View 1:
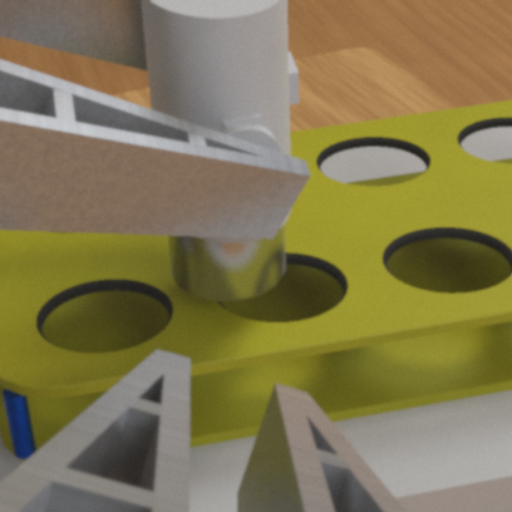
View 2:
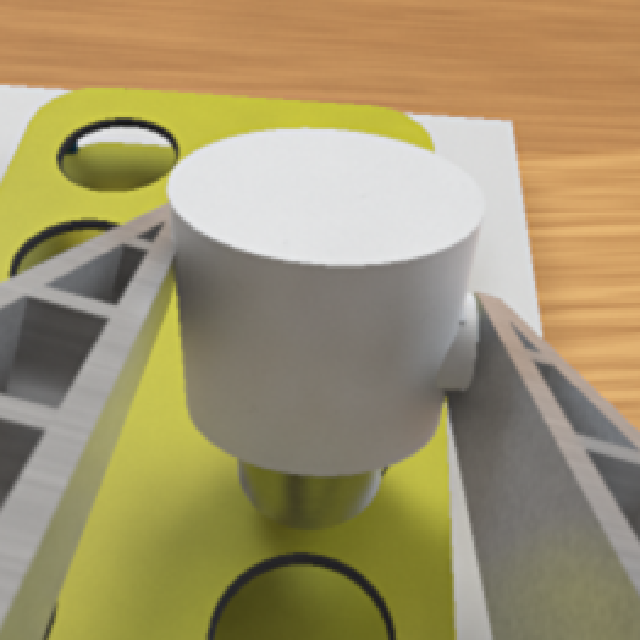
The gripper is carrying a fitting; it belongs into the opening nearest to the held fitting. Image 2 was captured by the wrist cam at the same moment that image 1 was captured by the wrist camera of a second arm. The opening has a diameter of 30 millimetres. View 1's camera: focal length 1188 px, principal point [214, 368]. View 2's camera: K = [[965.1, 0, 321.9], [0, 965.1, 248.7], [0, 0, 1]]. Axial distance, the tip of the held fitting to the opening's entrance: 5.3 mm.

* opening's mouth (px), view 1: [280, 285]
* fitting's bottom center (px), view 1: [228, 272]
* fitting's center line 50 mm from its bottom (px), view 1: [216, 67]
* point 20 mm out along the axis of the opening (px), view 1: [278, 210]
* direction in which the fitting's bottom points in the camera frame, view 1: [0.06, 0.82, 0.57]
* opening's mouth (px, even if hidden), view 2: [317, 432]
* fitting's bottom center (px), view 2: [309, 468]
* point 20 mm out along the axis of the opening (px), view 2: [321, 368]
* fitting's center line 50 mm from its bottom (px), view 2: [320, 281]
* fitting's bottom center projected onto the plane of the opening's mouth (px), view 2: [308, 484]
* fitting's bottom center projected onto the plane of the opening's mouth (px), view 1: [229, 292]

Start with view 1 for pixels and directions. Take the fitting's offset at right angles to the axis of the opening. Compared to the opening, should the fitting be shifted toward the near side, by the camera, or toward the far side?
Toward the far side, 1.7 mm.

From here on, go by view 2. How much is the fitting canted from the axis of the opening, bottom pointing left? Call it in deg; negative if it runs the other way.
0
